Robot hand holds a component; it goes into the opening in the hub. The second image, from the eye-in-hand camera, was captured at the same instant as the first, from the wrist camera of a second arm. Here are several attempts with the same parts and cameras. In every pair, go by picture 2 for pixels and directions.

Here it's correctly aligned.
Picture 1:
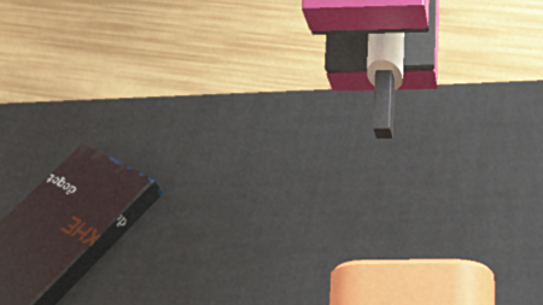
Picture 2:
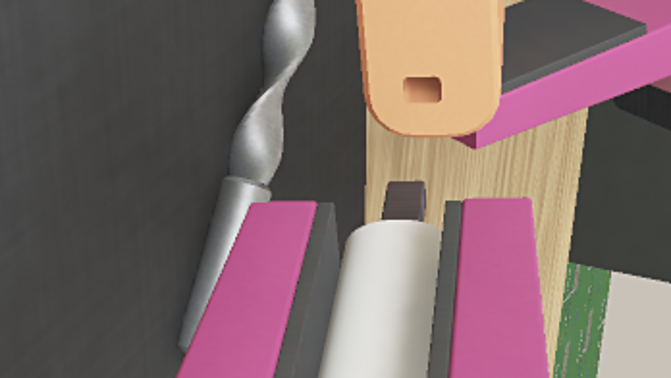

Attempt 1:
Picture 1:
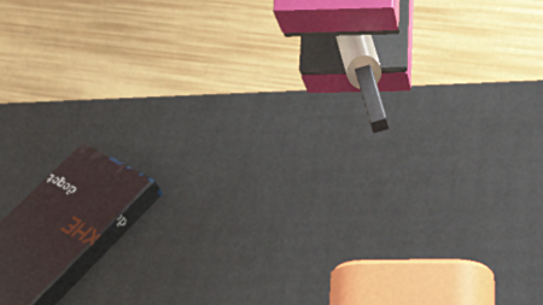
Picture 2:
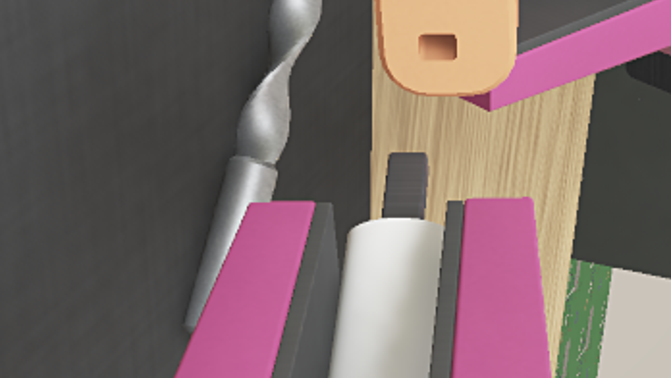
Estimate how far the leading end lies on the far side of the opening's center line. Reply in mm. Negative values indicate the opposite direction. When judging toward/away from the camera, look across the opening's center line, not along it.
1

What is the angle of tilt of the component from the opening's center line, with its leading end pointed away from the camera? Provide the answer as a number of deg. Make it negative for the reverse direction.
-17

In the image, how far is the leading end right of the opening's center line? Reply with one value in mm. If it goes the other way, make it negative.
-1
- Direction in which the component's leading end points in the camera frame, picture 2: [0.04, -0.72, 0.70]
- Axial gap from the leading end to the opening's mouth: 27 mm

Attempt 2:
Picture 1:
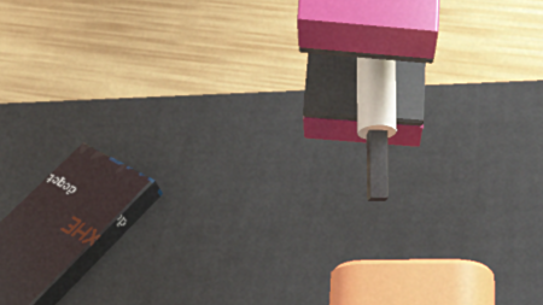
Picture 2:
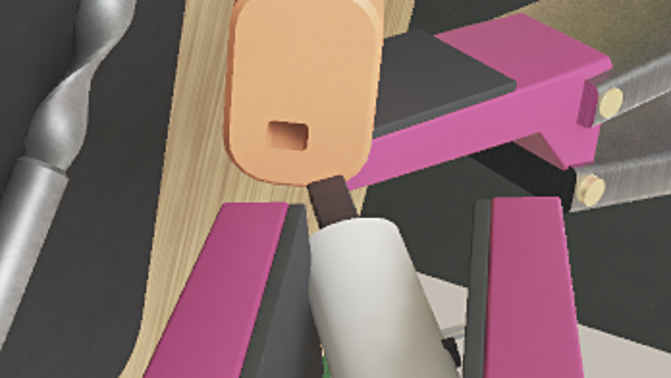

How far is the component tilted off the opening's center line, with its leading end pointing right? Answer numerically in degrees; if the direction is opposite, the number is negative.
-13

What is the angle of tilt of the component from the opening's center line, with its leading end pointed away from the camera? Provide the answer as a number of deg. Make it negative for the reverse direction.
0

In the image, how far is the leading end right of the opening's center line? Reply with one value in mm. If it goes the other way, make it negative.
5
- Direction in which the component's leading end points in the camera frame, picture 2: [-0.27, -0.52, 0.81]
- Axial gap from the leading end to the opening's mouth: 11 mm

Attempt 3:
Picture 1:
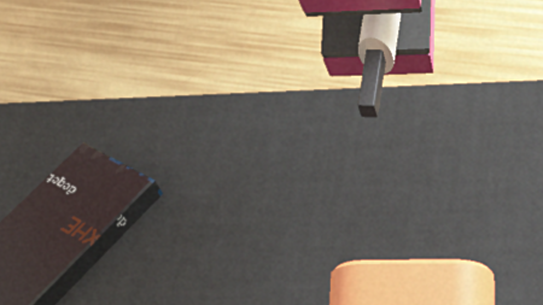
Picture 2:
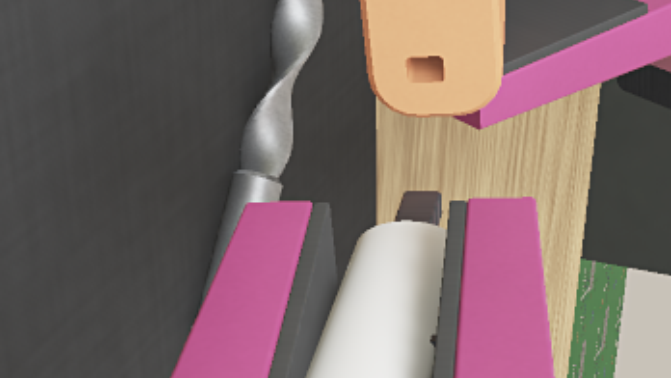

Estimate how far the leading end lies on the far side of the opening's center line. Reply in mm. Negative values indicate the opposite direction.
2

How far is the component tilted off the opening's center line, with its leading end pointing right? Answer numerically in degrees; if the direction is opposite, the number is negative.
4

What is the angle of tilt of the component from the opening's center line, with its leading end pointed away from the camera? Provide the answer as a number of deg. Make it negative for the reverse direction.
4

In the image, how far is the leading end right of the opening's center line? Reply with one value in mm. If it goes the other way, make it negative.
2
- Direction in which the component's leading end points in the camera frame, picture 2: [0.10, -0.40, 0.91]
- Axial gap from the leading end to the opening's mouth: 28 mm
